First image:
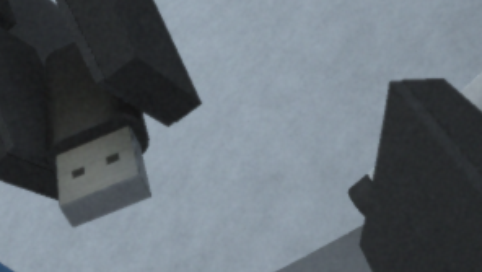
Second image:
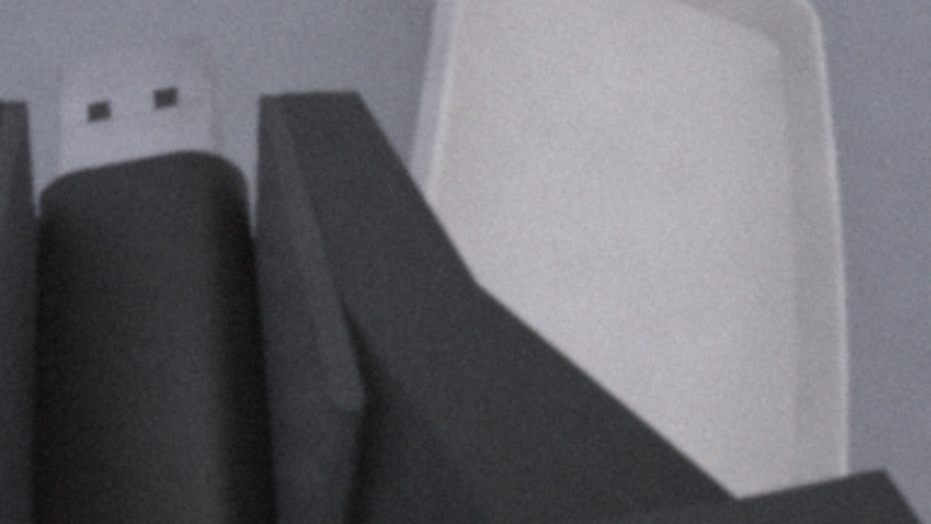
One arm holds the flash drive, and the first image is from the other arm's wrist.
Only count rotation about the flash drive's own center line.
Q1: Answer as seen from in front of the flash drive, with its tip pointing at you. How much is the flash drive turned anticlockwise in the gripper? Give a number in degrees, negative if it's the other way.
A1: -16
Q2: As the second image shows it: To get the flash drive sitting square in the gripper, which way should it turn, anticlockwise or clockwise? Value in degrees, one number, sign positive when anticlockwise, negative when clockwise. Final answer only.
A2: -16
